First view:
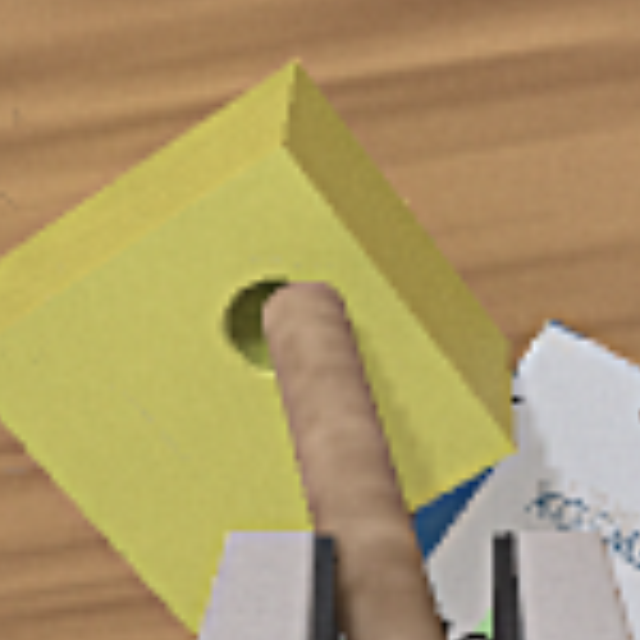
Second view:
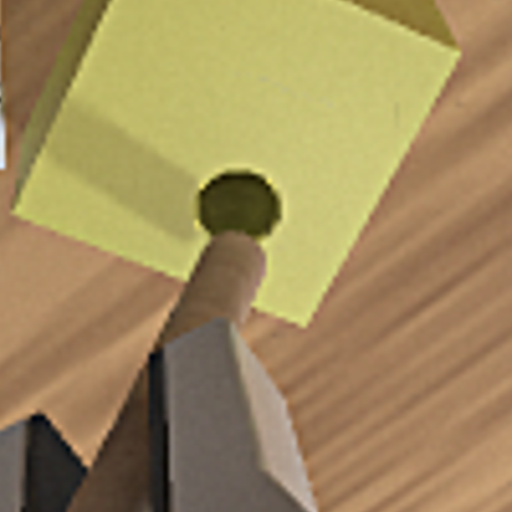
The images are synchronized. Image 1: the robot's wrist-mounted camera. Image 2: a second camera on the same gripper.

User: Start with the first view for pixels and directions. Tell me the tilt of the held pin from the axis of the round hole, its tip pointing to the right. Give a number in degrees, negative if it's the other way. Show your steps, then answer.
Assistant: Tip at (304, 314)
30 mm back along its center line: (368, 549)
If it were straight, that would be at (284, 499)
The difference has a component of 91.2 px to the right
At about 13.29 px/mm, that's 91.2 / 13.29 = 6.9 mm
Its rear end leans asin(6.9 / 30) = 13° that way, so its tip points to the left
Final answer: -13

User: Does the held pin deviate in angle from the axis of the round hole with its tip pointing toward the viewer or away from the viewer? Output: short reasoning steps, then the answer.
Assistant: Tip at (304, 314)
30 mm back along its center line: (368, 549)
If it were straight, that would be at (284, 499)
The difference has a component of 47.2 px away from the viewer
At about 11.09 px/mm, that's 47.2 / 11.09 = 4.3 mm
Its rear end leans asin(4.3 / 30) = 8° that way, so its tip points toward the viewer
Final answer: Toward

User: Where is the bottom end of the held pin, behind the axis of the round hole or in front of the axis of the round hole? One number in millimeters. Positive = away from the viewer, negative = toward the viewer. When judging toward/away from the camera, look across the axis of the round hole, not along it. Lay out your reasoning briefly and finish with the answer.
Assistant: The first view: tip at (304, 314), round hole at (277, 329)
The second view: tip at (234, 261), round hole at (237, 209)
Let g be the gap along the axis, d the offset away from the first view's camera, and s the offset to the right in the first view
s ≈ 2.2 mm
In the first view it looks -1.6 mm out along the axis: 0.47 g + 0.88 d - 0.01 s = -1.6
In the second view it looks 5.8 mm out along the axis: 0.47 g - 0.85 d + 0.23 s = 5.8
Solving: g = 4.1 mm, d = -4.0 mm
Final answer: -4.0

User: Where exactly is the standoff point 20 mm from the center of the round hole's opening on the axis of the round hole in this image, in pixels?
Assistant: (262, 443)

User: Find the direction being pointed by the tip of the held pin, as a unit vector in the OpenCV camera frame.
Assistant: [-0.21, -0.62, 0.76]

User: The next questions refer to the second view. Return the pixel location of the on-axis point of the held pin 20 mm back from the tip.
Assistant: (193, 349)

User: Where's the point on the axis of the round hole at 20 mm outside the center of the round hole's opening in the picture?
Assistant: (249, 299)

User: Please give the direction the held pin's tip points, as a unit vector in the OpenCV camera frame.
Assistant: [0.27, -0.44, 0.86]

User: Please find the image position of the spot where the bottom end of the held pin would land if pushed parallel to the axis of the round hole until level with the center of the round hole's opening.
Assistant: (232, 243)

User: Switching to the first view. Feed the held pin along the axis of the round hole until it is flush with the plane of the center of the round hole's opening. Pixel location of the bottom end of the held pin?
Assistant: (306, 293)

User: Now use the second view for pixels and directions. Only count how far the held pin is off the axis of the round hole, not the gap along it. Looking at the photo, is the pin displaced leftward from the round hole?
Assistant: Yes

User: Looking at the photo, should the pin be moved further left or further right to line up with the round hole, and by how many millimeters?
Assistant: Further right, 1.0 mm
